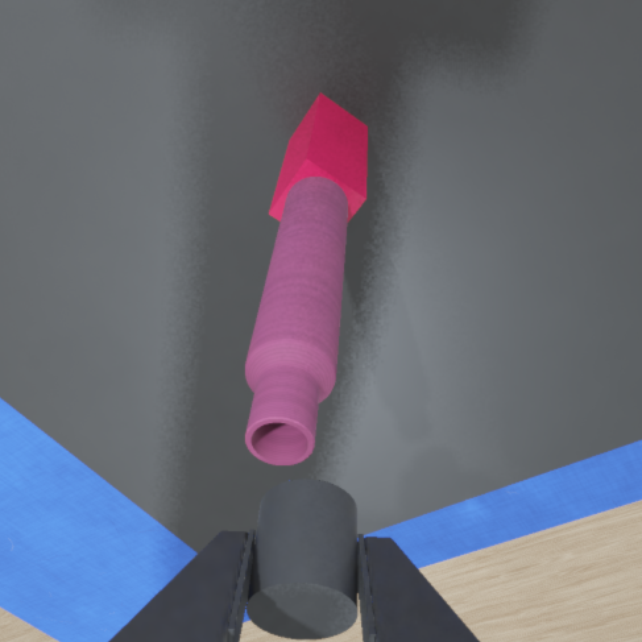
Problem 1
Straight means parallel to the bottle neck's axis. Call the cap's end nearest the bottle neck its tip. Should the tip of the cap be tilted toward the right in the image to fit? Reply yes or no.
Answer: yes

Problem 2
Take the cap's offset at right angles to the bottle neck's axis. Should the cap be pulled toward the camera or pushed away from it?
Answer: pulled

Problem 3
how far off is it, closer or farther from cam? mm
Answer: farther, 6.7 mm

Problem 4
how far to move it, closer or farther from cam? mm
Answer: closer, 6.7 mm

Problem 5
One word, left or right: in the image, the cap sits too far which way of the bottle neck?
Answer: right

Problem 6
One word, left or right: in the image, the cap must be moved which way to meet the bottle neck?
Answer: left

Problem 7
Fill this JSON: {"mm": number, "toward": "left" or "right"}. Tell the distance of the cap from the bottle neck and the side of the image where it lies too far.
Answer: {"mm": 7.0, "toward": "right"}
